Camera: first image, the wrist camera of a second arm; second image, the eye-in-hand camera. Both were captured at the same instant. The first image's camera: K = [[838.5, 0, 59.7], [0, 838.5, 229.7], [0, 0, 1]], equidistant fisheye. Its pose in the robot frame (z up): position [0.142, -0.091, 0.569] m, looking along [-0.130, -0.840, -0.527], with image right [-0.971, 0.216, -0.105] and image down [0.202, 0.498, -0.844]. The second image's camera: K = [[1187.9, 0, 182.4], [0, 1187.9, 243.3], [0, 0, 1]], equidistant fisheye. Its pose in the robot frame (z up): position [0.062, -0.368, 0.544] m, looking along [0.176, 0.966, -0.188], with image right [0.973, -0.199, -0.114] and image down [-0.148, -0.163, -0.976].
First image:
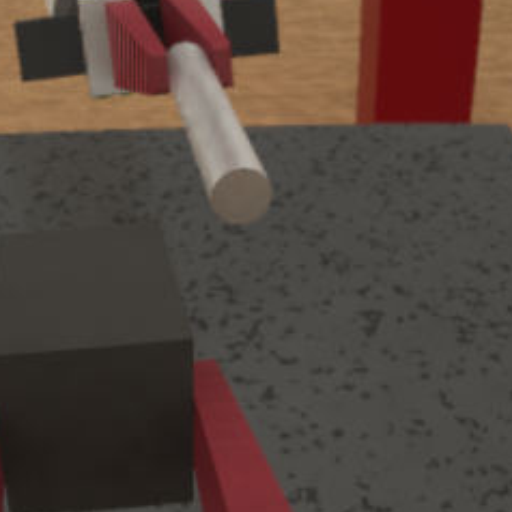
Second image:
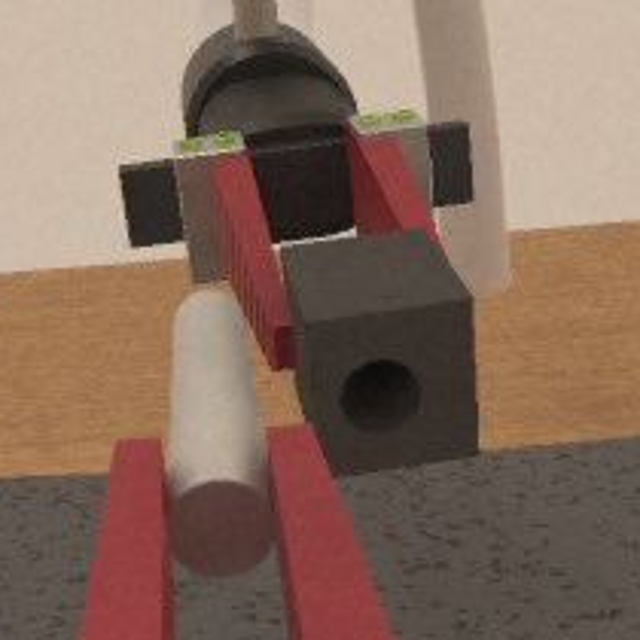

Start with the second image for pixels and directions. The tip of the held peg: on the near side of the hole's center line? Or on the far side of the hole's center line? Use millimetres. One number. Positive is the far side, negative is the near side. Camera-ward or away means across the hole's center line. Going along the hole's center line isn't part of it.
-20.5

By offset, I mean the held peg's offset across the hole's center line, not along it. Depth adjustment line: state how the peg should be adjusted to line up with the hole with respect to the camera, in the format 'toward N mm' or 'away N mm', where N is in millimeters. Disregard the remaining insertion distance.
away 20.5 mm

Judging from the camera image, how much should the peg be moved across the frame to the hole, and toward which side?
21.8 mm toward the right

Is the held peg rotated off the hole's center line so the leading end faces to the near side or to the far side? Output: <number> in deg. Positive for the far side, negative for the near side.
6

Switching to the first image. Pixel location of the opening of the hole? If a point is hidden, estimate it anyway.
x=99, y=303

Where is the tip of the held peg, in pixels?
x=241, y=196

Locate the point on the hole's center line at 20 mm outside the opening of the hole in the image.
x=93, y=251

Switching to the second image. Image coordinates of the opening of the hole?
x=380, y=397

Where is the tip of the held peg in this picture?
x=209, y=324

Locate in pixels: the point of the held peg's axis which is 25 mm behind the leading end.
x=212, y=380

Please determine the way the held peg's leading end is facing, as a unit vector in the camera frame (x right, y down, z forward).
[0.01, -0.22, 0.98]

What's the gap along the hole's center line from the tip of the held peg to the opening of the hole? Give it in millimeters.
1.7 mm

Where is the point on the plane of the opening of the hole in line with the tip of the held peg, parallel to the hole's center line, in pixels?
x=209, y=320

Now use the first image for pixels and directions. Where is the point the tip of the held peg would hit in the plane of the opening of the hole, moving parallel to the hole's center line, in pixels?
x=243, y=200

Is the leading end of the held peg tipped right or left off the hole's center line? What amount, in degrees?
2° left
